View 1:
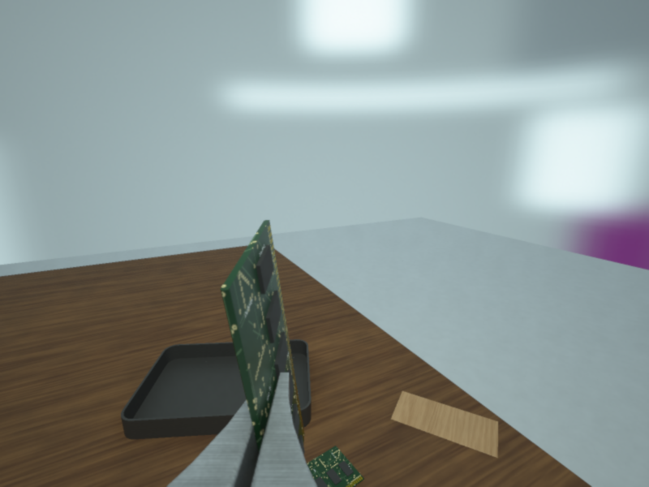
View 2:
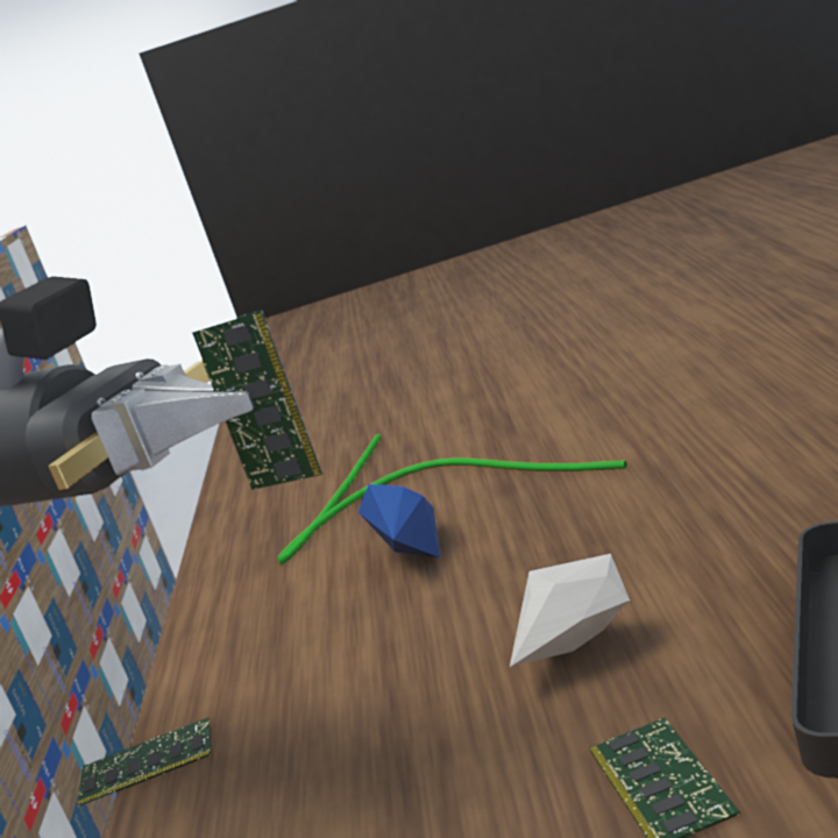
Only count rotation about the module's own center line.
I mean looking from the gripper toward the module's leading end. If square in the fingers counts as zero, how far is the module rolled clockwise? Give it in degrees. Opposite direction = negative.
-6
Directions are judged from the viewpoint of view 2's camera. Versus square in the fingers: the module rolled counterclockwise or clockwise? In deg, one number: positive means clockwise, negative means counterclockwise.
6
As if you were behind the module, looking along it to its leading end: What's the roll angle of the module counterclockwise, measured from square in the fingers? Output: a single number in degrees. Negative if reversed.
6
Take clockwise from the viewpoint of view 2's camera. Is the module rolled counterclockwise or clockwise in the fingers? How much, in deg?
Clockwise, 6°
